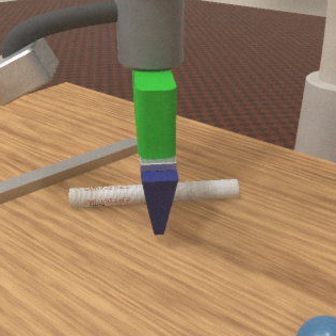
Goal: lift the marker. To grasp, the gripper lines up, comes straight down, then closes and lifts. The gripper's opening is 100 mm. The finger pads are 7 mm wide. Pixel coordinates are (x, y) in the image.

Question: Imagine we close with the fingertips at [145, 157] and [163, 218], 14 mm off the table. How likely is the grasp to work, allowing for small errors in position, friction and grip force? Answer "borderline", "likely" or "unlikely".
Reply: unlikely
